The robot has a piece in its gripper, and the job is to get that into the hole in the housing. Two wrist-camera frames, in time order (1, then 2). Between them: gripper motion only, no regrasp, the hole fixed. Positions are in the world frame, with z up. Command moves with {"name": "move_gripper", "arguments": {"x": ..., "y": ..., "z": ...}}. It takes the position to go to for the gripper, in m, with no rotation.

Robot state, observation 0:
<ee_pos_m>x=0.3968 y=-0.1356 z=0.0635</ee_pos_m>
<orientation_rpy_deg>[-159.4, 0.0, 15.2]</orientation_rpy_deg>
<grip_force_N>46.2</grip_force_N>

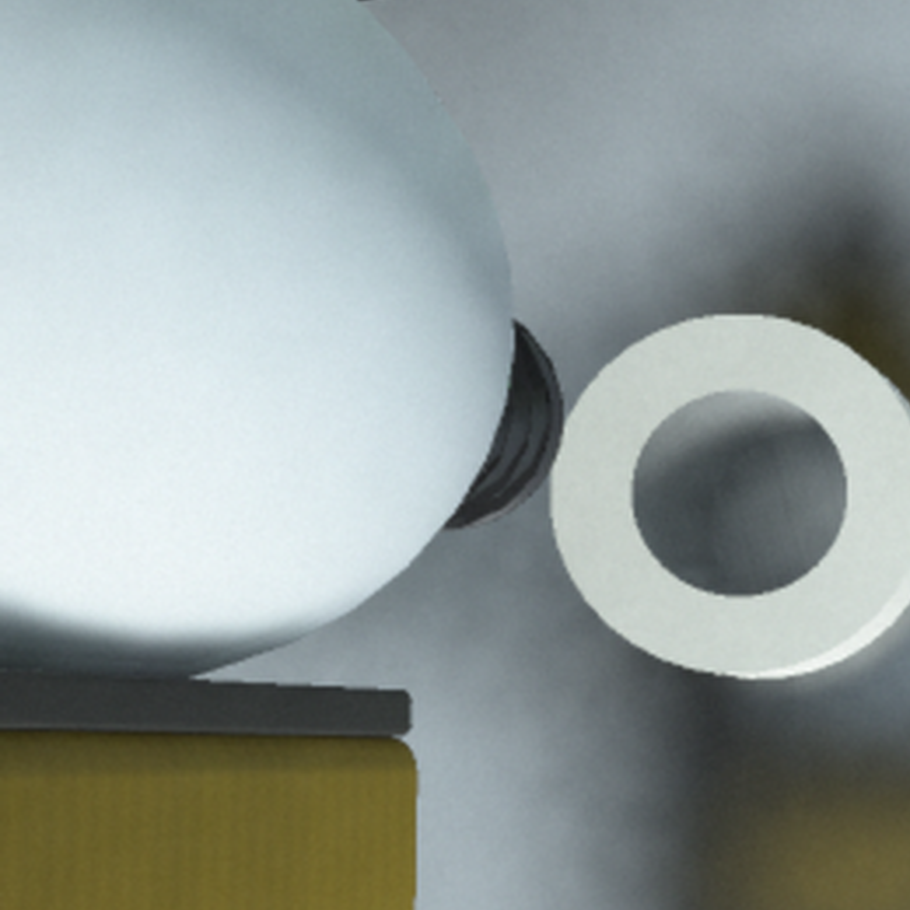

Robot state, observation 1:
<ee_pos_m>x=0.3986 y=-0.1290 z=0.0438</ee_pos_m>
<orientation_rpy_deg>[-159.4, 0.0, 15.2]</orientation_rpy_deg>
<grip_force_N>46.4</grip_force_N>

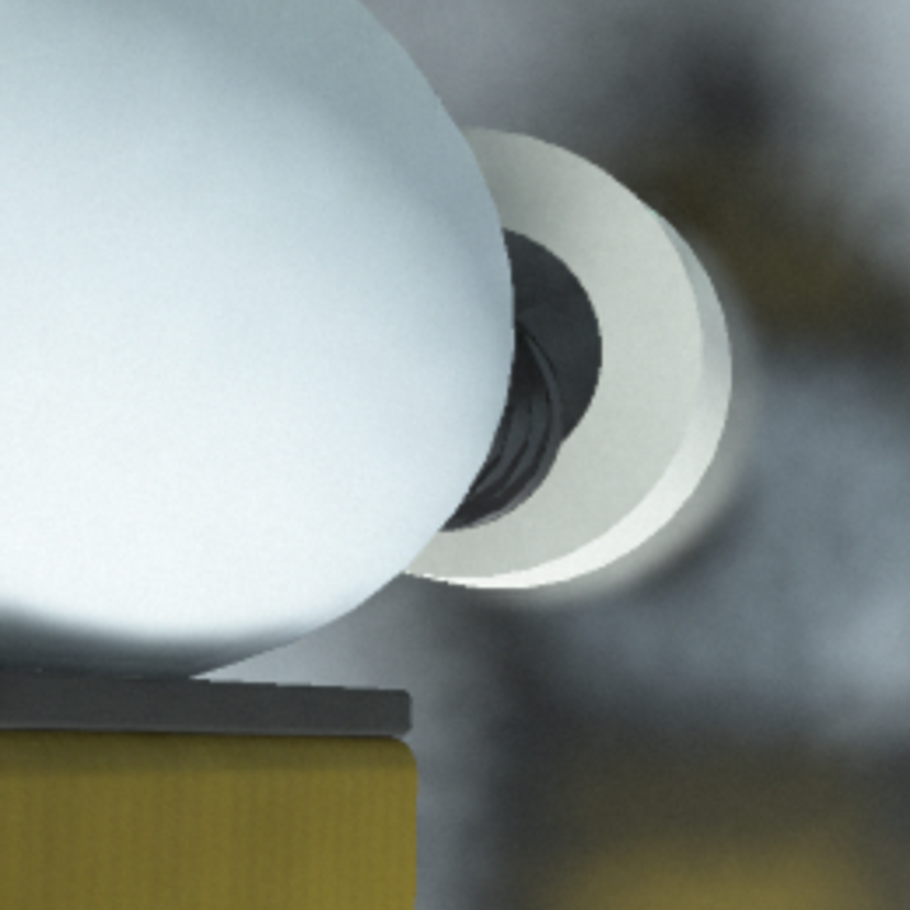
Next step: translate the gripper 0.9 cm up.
{"name": "move_gripper", "arguments": {"x": 0.3986, "y": -0.1290, "z": 0.0528}}
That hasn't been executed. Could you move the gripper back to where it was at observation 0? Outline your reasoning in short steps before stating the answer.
Now at x=0.3986 y=-0.1290 z=0.0438
Move by x=-0.0018 y=-0.0066 z=0.0197
x: 0.3986 - 0.0018 = 0.3968
y: -0.1290 - 0.0066 = -0.1356
z: 0.0438 + 0.0197 = 0.0635
Answer: {"name": "move_gripper", "arguments": {"x": 0.3968, "y": -0.1356, "z": 0.0635}}
